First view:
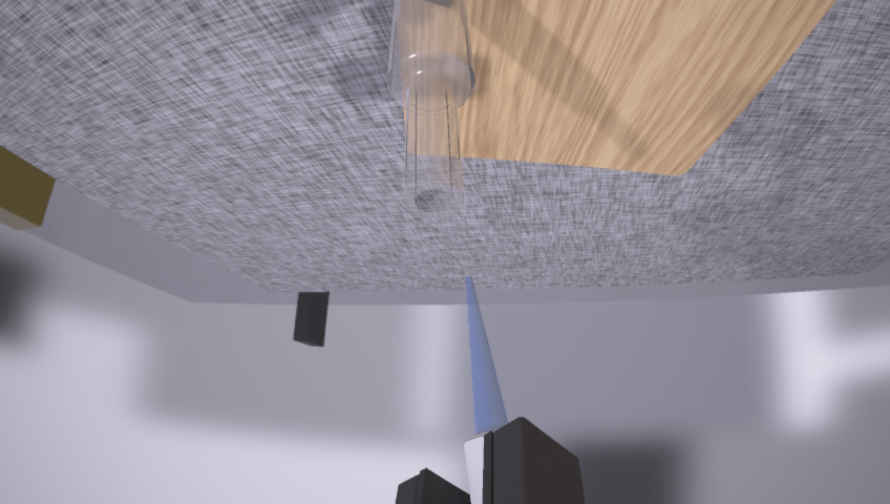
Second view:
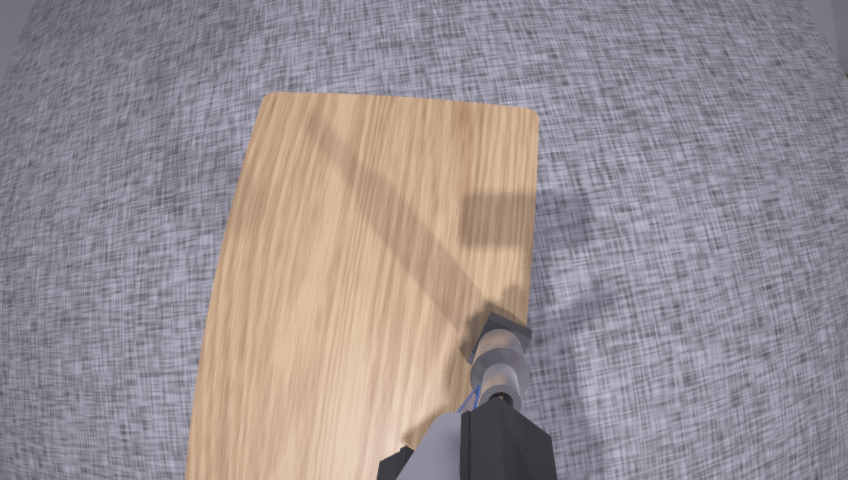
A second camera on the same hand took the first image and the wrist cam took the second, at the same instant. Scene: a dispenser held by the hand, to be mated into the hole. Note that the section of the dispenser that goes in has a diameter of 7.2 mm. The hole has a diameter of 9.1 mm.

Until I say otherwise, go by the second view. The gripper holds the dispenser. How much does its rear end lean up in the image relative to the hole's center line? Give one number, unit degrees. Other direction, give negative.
-4

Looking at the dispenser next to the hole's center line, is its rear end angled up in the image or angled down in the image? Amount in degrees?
Down, 4 degrees

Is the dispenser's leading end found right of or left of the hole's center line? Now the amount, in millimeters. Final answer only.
Left, 7.0 mm

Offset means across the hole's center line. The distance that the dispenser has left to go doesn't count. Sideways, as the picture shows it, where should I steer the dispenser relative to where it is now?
Further right

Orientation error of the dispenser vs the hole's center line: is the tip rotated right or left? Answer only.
Right

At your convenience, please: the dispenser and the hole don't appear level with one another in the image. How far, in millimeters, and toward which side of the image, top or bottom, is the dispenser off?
Toward the top, 10.1 mm
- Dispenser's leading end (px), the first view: (468, 277)
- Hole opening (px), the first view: (434, 201)
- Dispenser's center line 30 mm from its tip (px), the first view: (487, 397)
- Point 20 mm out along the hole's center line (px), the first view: (435, 275)
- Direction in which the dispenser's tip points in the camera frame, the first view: [-0.11, -0.82, 0.57]
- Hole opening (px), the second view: (500, 404)
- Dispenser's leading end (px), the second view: (478, 386)
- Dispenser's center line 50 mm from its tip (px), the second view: (446, 457)
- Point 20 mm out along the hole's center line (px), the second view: (500, 422)
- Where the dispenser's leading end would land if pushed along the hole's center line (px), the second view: (480, 376)
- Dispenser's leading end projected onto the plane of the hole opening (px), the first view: (465, 222)

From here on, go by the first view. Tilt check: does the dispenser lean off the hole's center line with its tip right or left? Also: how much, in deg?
Left, 4 degrees
